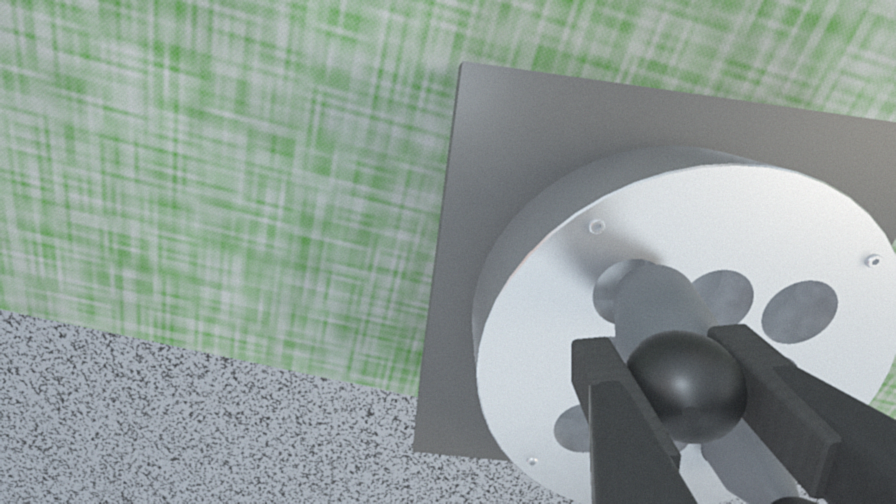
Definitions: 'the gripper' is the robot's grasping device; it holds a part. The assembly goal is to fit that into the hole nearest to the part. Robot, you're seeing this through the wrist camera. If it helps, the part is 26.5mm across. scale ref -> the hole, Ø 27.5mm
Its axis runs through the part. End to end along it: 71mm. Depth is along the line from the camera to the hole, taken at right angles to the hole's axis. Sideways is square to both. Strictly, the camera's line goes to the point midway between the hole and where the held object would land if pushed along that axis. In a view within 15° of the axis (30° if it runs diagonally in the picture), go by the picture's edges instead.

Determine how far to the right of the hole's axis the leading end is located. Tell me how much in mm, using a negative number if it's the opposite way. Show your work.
Leading end at (653, 300), hole at (630, 293)
Gap along the axis ≈ 7.3 mm
Pushed straight in, it lands at (645, 291)
Its miss has a component of 12.6 px right
Scale that way ≈ 2.85 px/mm
Offset = 12.6 / 2.85 = 4.4 mm
Final answer: +4.4

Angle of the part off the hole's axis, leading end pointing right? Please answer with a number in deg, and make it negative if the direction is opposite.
+8

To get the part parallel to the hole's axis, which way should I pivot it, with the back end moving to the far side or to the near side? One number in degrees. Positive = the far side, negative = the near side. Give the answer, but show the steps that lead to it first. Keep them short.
Leading end at (653, 300)
50 mm back along its center line: (675, 364)
If it were straight, that would be at (747, 401)
The difference has a component of 57.0 px to the near side
At about 3.27 px/mm, that's 57.0 / 3.27 = 17.4 mm
Its back end leans asin(17.4 / 50) = 20° that way, so its leading end points to the far side
Final answer: +20
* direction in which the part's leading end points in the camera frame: [0.34, -0.20, 0.92]
